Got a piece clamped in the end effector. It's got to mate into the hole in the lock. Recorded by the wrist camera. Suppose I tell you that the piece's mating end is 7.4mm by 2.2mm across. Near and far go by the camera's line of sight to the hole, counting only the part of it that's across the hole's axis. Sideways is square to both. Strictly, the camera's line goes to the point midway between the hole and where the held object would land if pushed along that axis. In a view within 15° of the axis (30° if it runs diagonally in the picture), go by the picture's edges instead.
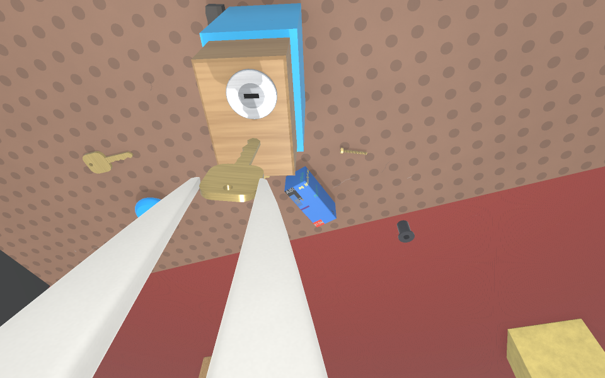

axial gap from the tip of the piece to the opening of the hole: 9.8 mm
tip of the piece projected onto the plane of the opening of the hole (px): [257, 131]
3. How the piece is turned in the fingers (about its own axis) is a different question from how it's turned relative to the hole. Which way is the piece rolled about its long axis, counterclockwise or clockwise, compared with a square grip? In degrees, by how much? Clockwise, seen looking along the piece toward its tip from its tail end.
0°
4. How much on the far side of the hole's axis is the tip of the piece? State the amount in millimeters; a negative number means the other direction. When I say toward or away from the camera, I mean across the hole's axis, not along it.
+18.0
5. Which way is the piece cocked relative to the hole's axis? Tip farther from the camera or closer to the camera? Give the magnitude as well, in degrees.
farther, 3°
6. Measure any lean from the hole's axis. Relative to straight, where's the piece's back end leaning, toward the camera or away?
It's leaning toward the camera.
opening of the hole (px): [251, 96]
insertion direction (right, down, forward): [0.02, -0.62, 0.79]
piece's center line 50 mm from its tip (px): [226, 193]
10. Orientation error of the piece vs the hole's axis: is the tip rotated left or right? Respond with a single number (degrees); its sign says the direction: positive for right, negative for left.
+6
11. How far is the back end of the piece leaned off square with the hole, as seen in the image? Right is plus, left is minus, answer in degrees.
-6°
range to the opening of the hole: 17.3 cm
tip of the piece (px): [254, 140]
